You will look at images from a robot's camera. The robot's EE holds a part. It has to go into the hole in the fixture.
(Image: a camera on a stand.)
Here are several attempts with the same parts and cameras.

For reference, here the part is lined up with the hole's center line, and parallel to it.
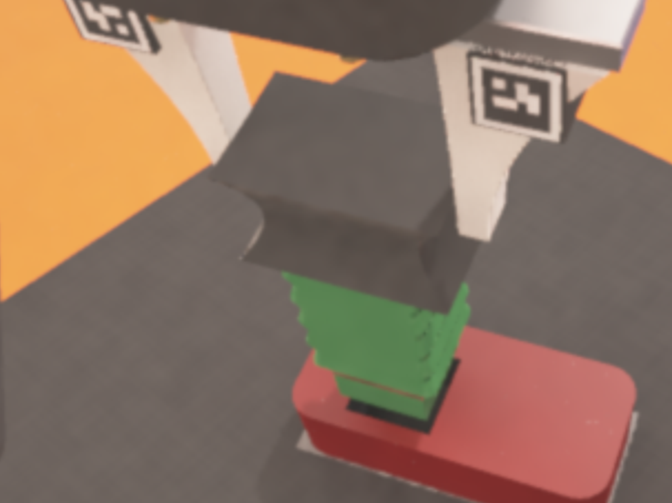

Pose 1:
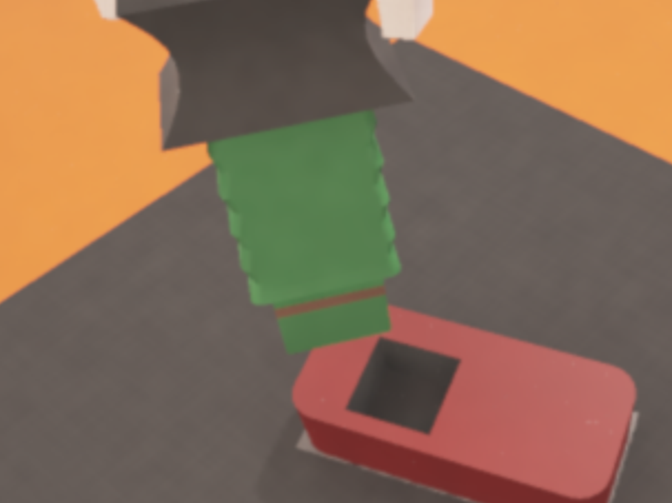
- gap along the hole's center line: 44.0 mm

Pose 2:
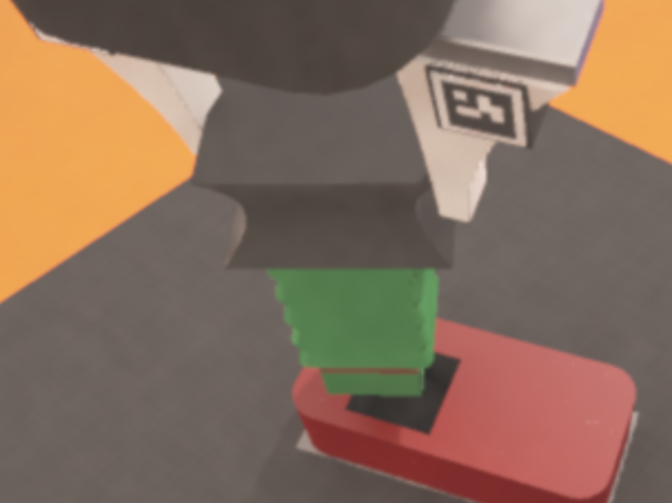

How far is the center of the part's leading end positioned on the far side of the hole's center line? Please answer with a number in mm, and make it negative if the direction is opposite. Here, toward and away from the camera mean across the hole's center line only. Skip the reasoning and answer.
3.8

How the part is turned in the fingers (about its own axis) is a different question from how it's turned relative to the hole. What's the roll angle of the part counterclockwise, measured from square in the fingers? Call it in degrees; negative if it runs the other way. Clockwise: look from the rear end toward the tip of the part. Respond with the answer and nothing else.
17.7
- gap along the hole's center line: 11.6 mm

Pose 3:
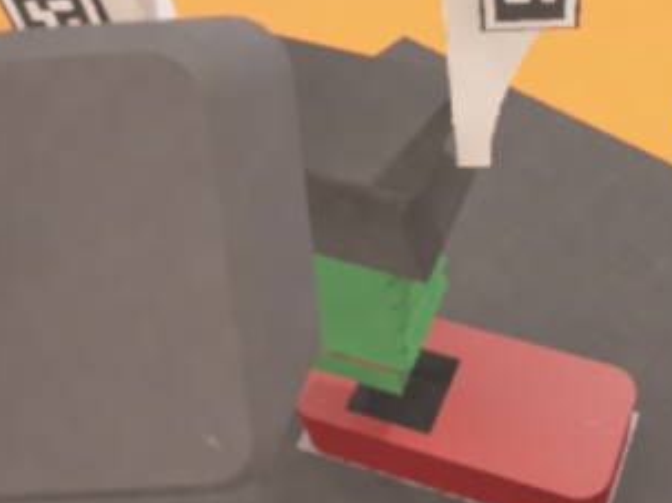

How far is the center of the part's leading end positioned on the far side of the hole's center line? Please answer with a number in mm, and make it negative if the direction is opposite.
3.9

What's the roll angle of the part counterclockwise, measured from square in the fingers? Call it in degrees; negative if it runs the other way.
-18.0
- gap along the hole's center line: 17.8 mm

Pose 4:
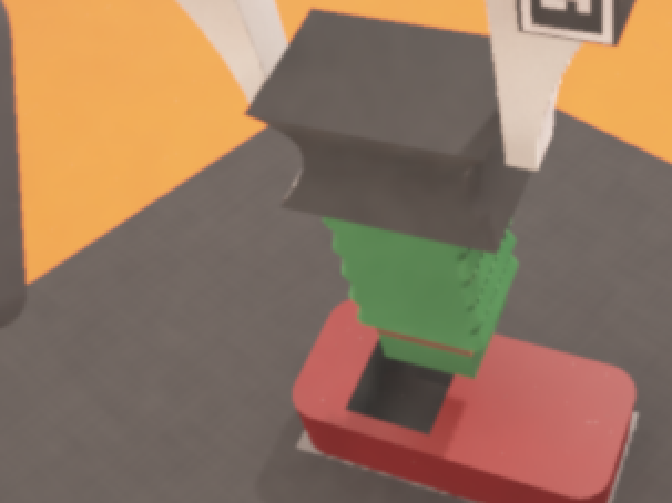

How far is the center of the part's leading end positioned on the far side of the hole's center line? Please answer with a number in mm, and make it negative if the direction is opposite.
2.3

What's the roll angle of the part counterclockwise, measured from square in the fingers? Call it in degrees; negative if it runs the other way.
0.0
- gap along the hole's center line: 20.3 mm

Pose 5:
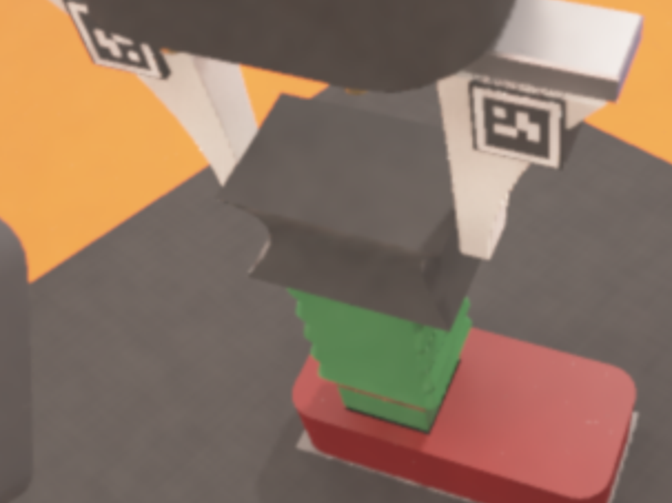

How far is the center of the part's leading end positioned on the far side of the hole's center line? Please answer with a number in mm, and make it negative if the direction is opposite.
0.0

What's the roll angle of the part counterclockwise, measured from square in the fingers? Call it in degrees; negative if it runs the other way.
0.0
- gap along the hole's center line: 1.1 mm

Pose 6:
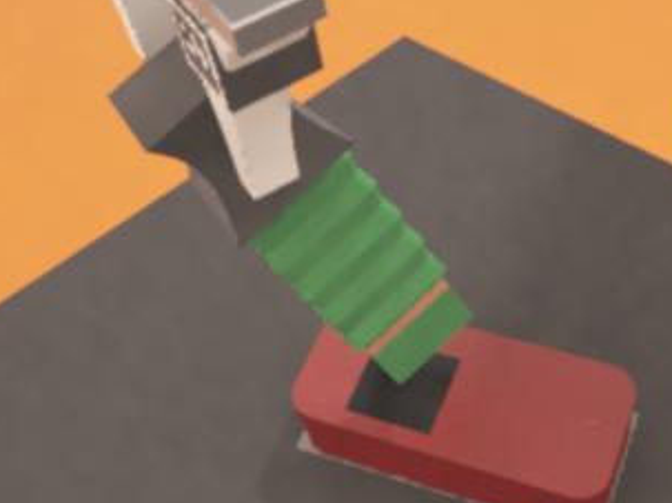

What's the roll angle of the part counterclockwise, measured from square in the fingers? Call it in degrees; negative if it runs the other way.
3.5
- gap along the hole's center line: 27.3 mm
